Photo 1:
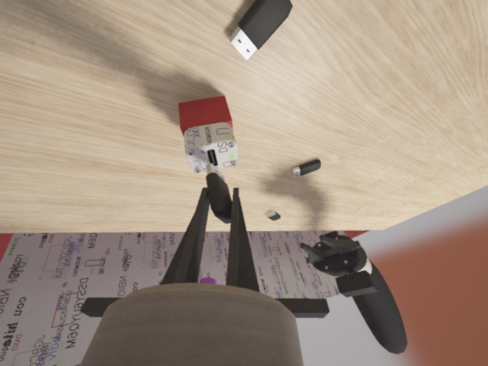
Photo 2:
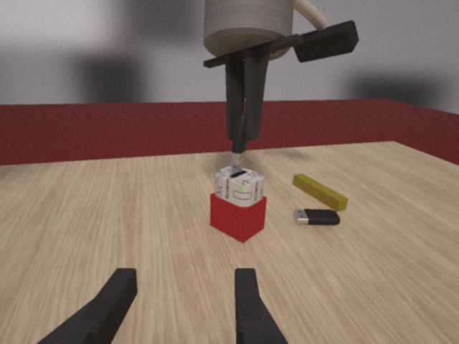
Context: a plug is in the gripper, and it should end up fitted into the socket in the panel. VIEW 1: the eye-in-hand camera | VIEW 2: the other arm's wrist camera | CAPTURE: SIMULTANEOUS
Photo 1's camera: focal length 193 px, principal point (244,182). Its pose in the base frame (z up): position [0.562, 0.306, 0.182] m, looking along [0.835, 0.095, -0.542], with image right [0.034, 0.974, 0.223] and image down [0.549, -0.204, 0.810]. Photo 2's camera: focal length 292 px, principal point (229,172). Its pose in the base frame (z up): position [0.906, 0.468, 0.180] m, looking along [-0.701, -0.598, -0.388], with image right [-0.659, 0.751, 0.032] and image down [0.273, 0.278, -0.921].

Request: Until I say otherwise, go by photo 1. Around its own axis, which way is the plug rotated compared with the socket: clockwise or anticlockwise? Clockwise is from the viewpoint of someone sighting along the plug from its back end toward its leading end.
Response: Anticlockwise
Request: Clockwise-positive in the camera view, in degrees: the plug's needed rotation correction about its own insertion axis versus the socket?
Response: 22.2°
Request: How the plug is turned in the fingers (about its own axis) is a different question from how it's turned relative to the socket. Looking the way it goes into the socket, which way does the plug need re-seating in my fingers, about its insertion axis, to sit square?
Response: Clockwise
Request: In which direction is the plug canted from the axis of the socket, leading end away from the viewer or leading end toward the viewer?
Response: Away
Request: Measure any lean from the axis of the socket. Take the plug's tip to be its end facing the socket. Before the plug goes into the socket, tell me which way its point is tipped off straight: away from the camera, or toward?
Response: Away
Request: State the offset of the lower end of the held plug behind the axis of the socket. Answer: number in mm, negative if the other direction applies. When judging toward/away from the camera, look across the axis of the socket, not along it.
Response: 3.2
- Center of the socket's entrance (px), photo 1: (212,158)
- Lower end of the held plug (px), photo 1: (215,172)
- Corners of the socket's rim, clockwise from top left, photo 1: (206,150), (214,148), (218,165), (211,167)
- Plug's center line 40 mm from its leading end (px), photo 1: (222,208)
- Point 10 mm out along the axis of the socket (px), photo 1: (214,166)
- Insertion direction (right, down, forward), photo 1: [-0.22, -0.81, 0.54]
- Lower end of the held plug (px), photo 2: (236,162)
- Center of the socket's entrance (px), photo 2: (238,174)
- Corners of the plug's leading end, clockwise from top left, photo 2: (230,164), (237,159), (243,160), (236,165)
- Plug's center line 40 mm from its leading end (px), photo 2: (243,122)
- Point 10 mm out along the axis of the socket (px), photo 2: (239,164)
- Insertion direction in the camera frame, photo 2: [-0.03, 0.92, 0.39]
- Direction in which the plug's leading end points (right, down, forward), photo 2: [-0.15, 0.94, 0.30]
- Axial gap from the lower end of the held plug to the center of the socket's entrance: 13.2 mm
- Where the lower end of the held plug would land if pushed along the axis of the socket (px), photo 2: (236,174)
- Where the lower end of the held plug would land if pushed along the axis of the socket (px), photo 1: (213,160)
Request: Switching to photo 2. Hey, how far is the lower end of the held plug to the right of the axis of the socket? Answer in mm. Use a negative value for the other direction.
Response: -2.2
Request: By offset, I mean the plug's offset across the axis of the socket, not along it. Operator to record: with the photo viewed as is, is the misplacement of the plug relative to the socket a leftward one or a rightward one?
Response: Leftward
